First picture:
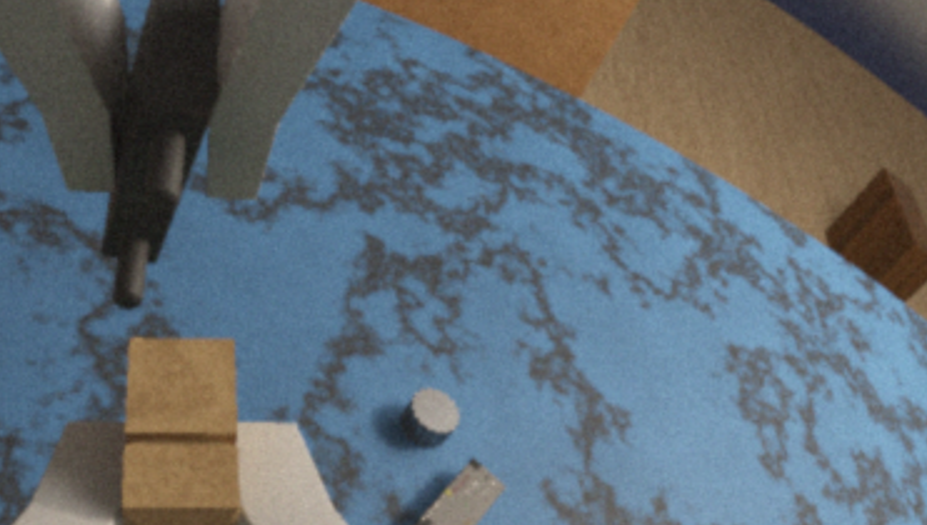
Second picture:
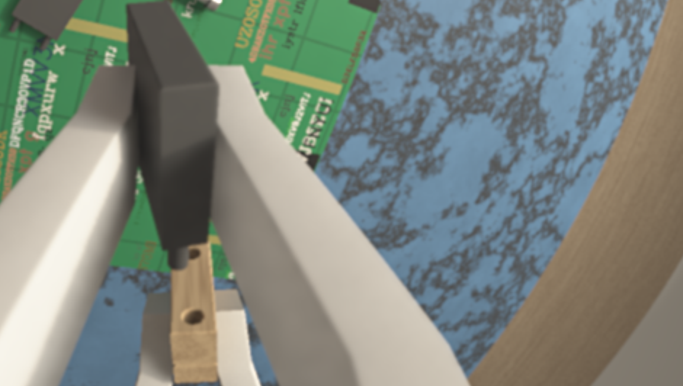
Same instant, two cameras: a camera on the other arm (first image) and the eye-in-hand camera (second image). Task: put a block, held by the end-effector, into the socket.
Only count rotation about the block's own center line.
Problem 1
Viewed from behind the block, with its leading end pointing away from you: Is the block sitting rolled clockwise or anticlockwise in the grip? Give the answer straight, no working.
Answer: Anticlockwise
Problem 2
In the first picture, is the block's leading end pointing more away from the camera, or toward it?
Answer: Toward
